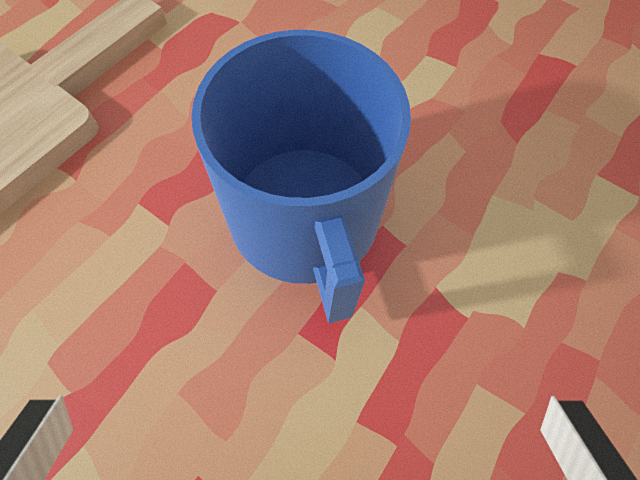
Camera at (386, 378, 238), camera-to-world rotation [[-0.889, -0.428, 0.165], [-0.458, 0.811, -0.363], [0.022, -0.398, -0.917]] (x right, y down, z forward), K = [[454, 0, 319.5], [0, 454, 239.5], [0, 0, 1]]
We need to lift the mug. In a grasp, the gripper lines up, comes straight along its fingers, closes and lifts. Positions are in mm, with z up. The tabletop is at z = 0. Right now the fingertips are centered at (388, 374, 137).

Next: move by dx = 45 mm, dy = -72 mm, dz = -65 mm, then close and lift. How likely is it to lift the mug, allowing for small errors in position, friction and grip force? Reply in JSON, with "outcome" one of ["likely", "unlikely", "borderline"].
{"outcome": "likely"}
